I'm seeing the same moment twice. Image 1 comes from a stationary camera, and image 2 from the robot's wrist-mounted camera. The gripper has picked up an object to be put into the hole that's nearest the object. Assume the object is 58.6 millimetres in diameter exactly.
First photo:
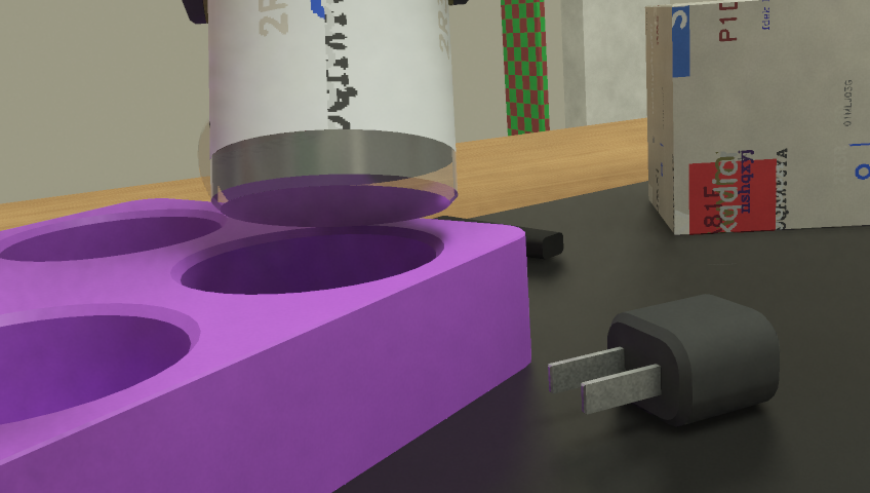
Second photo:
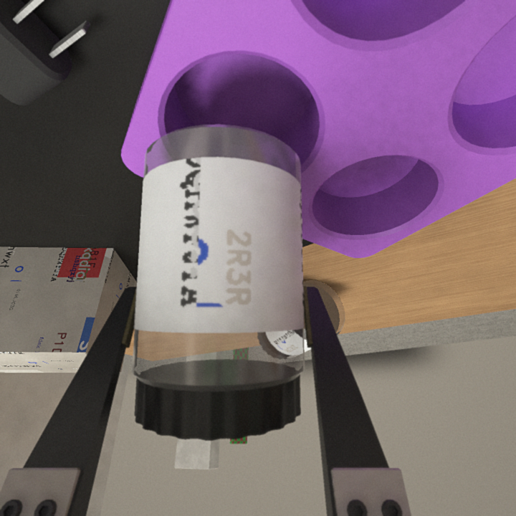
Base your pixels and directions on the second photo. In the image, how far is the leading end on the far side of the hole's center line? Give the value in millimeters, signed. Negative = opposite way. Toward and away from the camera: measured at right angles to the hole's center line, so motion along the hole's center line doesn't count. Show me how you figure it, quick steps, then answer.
The second photo: leading end at [224, 164], hole at [242, 137]
The first photo: leading end at [336, 208], hole at [309, 255]
Let g be the gap along the axis, d the offset away from the second photo's camera, and s the offset to the right in the second photo
s ≈ -6.3 mm
In the second photo it looks 10.1 mm out along the axis: 0.63 g + 0.77 d + 0.03 s = 10.1
In the first photo it looks 10.5 mm out along the axis: 0.97 g + 0.22 d + 0.07 s = 10.5
Solving: g = 10.1 mm, d = 5.1 mm
Answer: 5.1
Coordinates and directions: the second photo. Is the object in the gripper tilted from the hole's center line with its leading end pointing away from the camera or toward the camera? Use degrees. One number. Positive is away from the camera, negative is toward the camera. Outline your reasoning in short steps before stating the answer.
If it were straight, the object would be seen about 44° from end-on
It's seen about 65° from end-on
Its tail end leans 65 - 44 = 21° away from the camera, so its leading end points toward the camera
Answer: -21
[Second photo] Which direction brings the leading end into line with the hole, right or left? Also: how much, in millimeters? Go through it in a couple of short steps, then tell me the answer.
Leading end at [224, 164], hole at [242, 137]
Gap along the axis ≈ 10.1 mm
Pushed straight in, it lands at [225, 146]
Its miss has a component of 15.9 px left
Scale that way ≈ 2.52 px/mm
Offset = 15.9 / 2.52 = 6.3 mm
Answer: right, 6.3 mm
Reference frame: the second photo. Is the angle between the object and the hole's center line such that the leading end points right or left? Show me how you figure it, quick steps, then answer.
Leading end at [224, 164]
50 mm back along its center line: [222, 293]
If it were straight, that would be at [216, 279]
The difference has a component of 5.7 px right
At about 2.98 px/mm, that's 5.7 / 2.98 = 1.9 mm
Its tail end leans asin(1.9 / 50) = 2° that way, so its leading end points left
Answer: left
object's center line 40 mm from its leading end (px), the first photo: [331, 47]
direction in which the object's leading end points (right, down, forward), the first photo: [0.05, 0.99, -0.14]
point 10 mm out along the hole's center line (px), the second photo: [241, 155]
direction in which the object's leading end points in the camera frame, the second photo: [0.00, -0.99, 0.15]
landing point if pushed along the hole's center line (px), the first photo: [340, 249]
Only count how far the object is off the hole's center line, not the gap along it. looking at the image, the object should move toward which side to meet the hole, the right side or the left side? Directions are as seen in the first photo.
the left side
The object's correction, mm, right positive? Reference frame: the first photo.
-7.5 mm
